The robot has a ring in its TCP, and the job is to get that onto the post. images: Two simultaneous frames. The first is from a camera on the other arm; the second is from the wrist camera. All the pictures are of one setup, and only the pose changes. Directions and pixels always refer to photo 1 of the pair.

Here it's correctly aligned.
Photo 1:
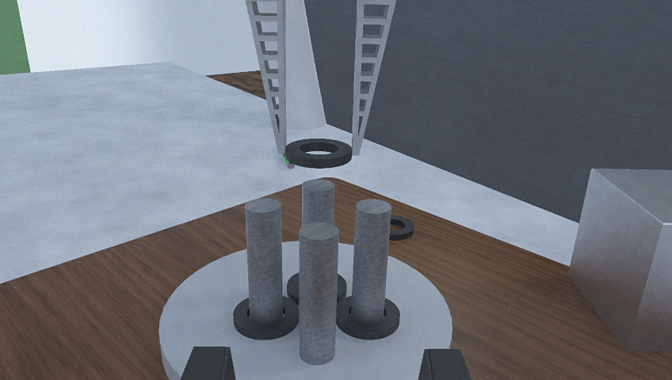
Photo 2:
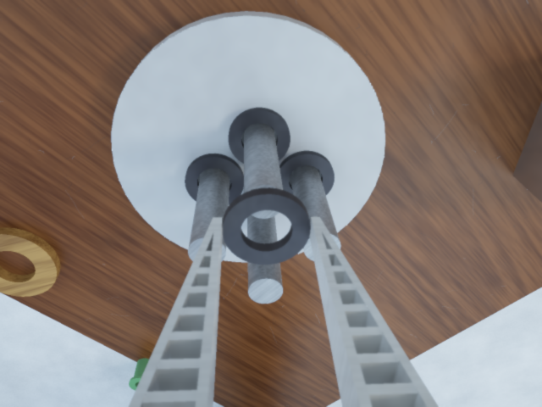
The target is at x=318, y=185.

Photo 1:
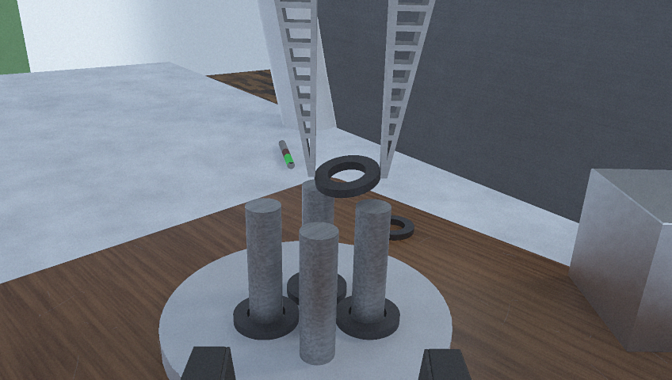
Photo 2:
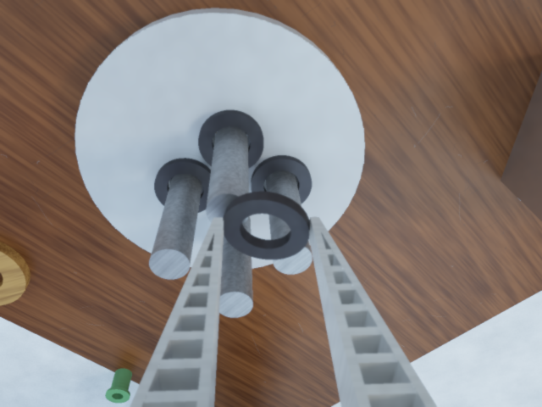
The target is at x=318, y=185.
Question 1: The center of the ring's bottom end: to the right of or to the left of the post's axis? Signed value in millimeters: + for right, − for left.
14.4

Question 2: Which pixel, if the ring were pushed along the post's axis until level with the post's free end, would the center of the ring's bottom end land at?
x=347, y=187

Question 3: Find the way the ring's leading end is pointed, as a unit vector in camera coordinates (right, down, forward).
[0.14, 0.83, 0.54]

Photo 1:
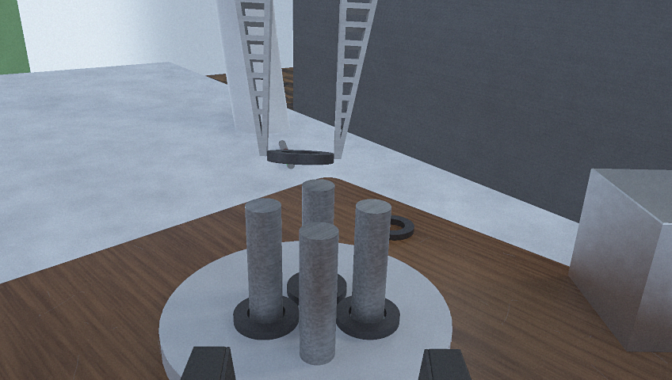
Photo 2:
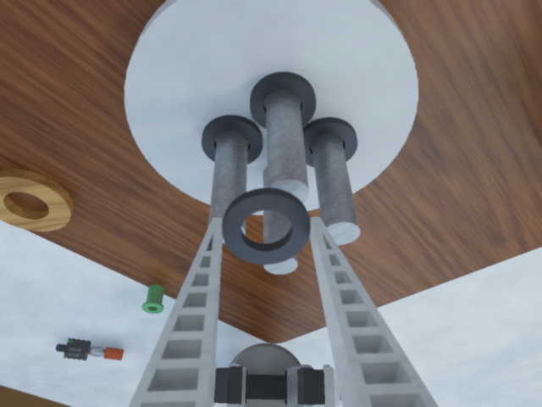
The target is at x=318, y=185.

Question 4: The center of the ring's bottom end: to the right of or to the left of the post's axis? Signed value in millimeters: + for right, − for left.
-8.7

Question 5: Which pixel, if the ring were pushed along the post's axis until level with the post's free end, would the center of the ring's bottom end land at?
x=300, y=186

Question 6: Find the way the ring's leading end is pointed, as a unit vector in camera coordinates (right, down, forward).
[-0.04, 0.99, 0.14]

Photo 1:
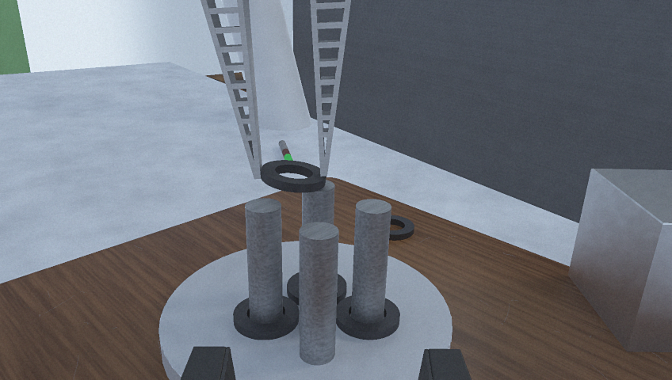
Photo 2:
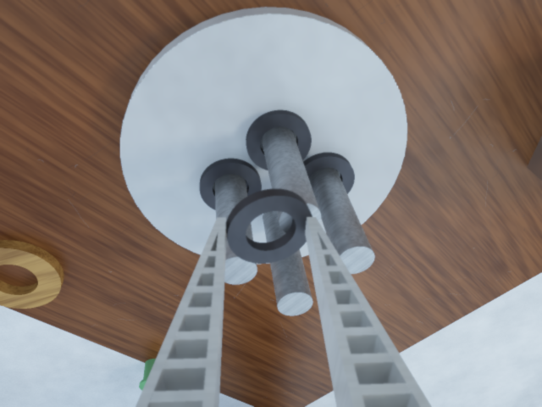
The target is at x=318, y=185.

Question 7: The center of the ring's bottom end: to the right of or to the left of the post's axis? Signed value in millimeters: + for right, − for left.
-12.4

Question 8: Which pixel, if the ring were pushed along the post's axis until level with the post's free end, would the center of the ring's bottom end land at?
x=293, y=183

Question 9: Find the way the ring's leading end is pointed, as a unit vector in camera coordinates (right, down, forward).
[-0.14, 0.92, 0.37]
